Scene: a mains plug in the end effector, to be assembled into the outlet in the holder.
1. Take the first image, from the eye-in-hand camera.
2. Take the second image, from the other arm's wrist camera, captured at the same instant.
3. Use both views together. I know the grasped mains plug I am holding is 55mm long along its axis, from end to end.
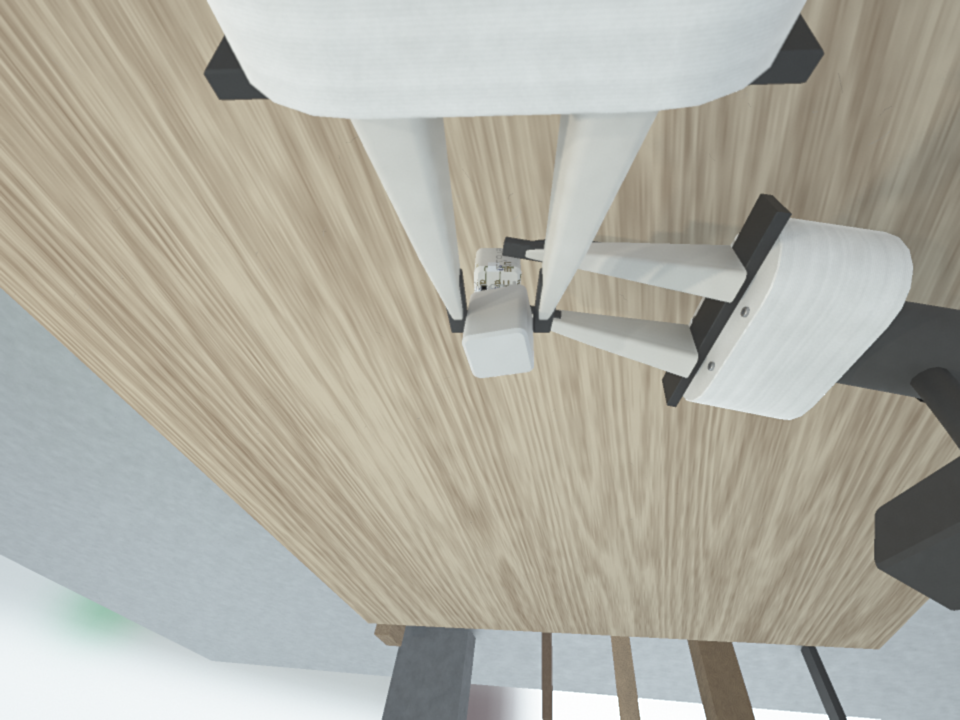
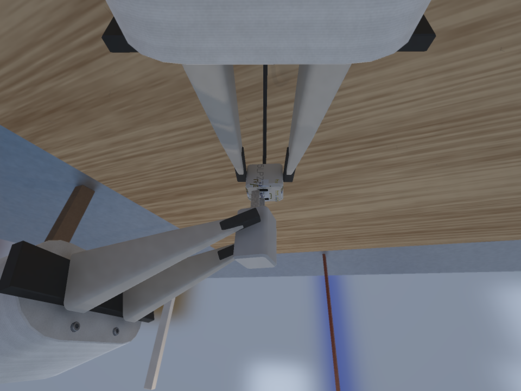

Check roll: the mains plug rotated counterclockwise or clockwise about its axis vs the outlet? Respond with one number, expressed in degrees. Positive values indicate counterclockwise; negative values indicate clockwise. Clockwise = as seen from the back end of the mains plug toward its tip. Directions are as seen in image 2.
15
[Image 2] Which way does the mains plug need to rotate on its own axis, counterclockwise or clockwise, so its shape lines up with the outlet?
Clockwise
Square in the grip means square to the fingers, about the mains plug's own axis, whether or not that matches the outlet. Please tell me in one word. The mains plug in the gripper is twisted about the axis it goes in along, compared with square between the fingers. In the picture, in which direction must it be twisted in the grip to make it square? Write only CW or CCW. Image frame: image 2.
CW
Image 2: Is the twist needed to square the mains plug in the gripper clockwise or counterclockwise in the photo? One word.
clockwise
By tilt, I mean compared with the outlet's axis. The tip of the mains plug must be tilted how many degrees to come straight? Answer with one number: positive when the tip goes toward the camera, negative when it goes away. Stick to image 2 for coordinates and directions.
-2°
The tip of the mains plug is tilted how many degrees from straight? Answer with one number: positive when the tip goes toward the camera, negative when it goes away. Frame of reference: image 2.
+2°
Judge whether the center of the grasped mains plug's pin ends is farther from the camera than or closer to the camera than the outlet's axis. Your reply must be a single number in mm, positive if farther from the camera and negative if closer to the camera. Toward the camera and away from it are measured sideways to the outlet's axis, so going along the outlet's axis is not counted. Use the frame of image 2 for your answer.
-3
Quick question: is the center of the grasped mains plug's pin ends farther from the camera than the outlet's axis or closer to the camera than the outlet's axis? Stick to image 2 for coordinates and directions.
Closer
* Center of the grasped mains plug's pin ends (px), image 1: (503, 288)
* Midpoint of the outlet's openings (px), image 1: (496, 292)
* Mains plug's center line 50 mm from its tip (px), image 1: (499, 349)
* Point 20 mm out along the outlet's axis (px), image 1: (495, 313)
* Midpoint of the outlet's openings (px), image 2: (263, 194)
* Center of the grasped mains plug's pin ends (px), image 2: (258, 194)
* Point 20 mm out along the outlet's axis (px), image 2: (263, 215)
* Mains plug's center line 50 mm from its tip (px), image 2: (255, 256)
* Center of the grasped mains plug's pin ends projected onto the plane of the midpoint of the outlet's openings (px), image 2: (258, 192)
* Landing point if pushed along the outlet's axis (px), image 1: (503, 286)
